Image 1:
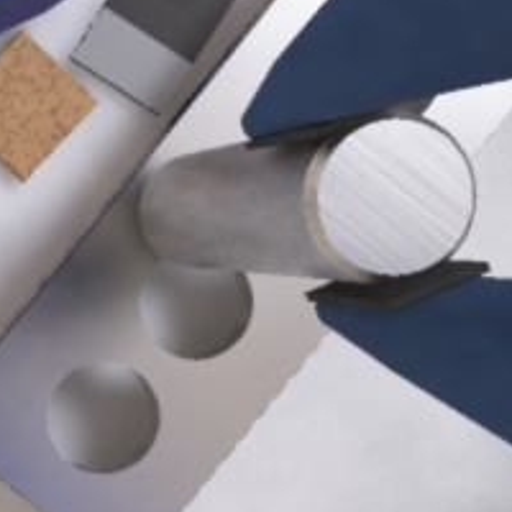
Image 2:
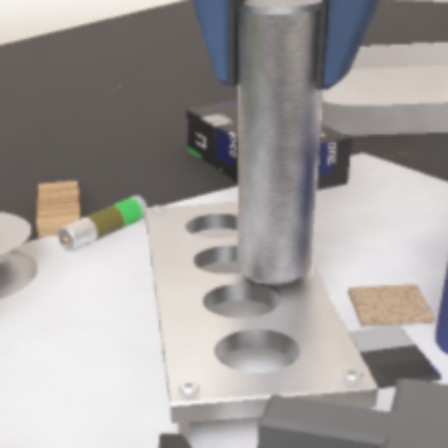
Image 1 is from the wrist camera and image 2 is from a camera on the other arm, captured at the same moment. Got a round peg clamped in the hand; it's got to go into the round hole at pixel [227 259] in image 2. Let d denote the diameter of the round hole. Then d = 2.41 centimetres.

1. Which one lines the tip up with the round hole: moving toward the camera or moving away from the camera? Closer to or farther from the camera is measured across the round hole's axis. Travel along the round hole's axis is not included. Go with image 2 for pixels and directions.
away
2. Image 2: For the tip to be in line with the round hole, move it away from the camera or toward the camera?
away
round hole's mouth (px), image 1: (196, 303)
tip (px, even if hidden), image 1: (194, 210)
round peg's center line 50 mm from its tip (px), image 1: (302, 203)
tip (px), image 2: (273, 269)
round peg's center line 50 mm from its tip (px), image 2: (280, 108)
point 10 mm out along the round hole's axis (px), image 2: (228, 231)
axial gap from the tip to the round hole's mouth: 1.5 mm
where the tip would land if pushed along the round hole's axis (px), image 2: (273, 274)
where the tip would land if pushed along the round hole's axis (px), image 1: (191, 210)
